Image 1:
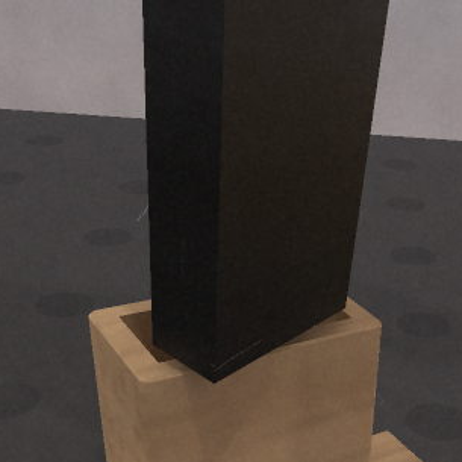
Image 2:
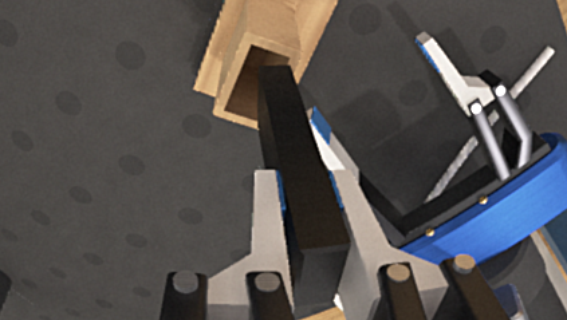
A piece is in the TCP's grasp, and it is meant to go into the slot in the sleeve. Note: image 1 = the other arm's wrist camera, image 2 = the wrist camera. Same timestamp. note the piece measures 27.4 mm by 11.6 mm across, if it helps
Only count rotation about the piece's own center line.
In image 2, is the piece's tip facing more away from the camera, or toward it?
Away

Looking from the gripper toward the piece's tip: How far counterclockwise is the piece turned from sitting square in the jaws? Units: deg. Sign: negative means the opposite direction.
2
